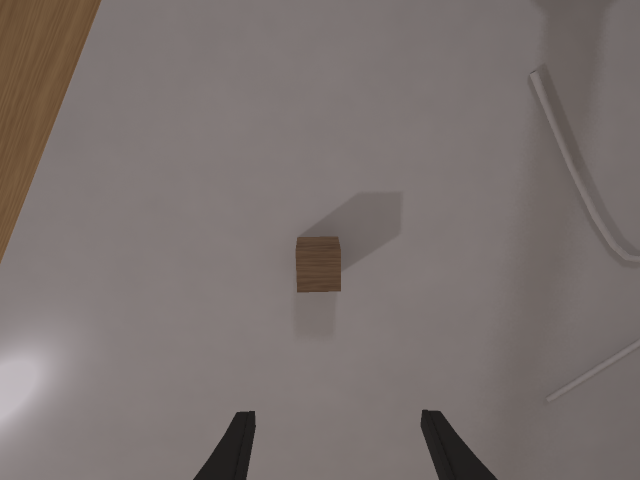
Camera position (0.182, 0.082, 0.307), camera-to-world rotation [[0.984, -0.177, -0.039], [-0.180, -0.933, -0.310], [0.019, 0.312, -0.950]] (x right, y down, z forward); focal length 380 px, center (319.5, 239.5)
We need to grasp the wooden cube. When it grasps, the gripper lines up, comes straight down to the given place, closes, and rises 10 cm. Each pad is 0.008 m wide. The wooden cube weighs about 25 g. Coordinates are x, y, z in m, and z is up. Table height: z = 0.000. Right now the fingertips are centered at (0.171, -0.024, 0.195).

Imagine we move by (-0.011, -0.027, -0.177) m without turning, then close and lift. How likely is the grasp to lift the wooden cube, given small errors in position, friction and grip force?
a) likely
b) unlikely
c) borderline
c

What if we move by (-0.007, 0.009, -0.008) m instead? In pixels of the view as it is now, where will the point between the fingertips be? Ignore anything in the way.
(314, 384)

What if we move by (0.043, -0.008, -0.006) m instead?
(451, 403)
